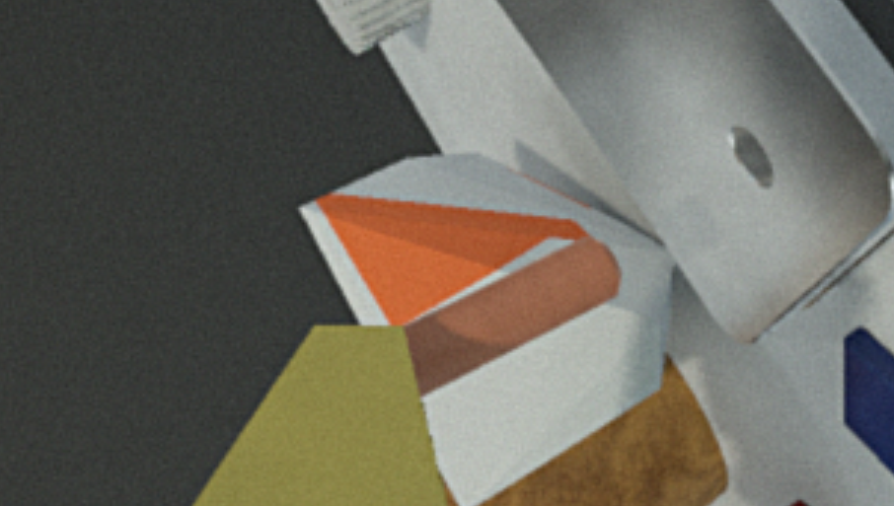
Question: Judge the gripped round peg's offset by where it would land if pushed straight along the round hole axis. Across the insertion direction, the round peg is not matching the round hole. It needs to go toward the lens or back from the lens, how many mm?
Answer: Back from the lens, 2.3 mm.
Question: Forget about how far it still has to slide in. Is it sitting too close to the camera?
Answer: Yes
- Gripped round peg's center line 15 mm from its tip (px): (474, 330)
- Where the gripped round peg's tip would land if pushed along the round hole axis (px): (767, 167)
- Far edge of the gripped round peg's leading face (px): (601, 266)
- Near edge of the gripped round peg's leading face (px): (616, 258)
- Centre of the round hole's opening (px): (751, 157)
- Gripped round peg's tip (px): (608, 262)
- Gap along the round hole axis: 19.7 mm
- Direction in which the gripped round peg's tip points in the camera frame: [0.86, -0.43, 0.28]
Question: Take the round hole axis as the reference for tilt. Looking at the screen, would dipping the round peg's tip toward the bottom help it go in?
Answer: No
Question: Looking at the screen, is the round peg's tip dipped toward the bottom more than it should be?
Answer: Yes
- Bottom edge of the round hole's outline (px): (768, 185)
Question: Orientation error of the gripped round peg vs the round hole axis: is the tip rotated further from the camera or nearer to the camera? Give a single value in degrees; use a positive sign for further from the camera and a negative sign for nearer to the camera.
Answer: 7
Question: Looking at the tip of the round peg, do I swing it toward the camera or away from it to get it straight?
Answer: Toward
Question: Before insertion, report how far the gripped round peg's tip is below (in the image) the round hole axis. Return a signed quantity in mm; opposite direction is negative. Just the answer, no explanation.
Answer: 1.8
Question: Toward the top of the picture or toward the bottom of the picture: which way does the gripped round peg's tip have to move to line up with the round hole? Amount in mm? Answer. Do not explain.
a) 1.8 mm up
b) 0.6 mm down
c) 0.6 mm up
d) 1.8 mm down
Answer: a
